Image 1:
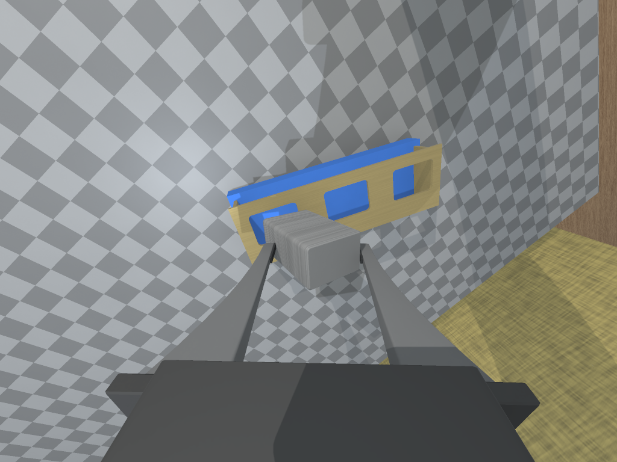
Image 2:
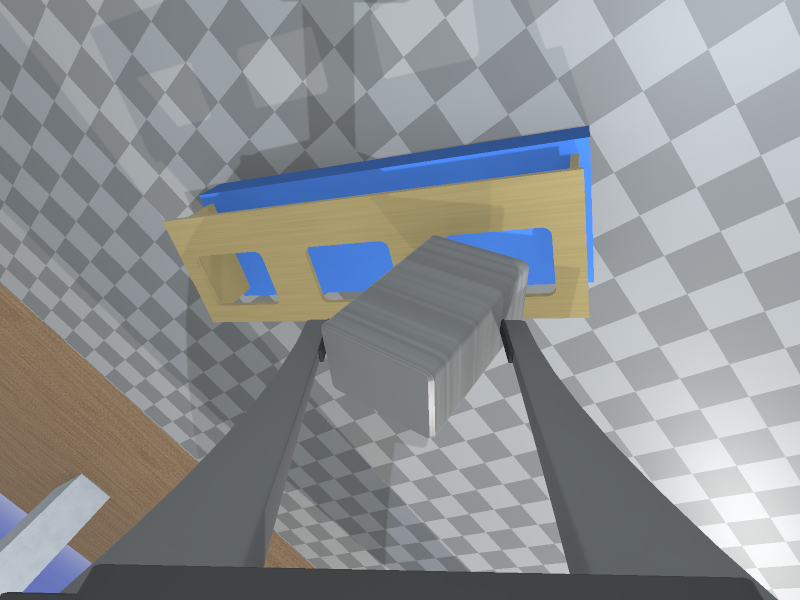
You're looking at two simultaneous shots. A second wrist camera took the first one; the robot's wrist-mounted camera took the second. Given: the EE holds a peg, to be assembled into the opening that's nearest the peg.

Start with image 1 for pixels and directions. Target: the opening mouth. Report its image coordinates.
(277, 224)

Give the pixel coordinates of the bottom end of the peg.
(287, 230)

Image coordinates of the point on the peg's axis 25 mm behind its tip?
(303, 239)

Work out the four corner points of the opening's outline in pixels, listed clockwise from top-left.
(247, 216), (295, 201), (304, 231), (259, 246)

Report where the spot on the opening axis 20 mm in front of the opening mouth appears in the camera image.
(280, 234)

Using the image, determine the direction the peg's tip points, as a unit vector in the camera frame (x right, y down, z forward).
[-0.53, -0.30, 0.80]

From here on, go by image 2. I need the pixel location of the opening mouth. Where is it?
(499, 265)

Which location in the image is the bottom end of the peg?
(476, 277)

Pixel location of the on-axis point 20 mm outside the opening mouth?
(491, 291)

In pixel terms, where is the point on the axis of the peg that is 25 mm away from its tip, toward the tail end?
(442, 313)

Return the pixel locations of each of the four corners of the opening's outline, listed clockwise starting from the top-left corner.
(442, 235), (551, 226), (556, 296), (454, 298)

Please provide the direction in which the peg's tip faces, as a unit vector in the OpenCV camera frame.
[0.58, -0.52, 0.63]

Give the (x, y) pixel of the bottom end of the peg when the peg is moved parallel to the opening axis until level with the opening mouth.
(482, 262)

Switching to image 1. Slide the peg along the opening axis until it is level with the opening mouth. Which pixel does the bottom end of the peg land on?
(284, 224)

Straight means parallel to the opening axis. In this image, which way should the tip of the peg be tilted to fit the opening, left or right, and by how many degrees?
Right, 18 degrees

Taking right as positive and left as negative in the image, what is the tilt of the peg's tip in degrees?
-18°

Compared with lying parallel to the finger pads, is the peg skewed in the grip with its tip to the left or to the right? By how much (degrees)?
34 degrees left

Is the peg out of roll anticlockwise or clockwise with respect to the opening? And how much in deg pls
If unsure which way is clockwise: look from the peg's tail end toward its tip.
12 degrees clockwise

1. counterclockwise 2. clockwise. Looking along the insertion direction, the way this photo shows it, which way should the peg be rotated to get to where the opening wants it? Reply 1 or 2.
1

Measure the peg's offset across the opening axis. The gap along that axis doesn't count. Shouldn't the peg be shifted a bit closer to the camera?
Yes

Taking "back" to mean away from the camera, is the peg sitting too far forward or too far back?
too far back
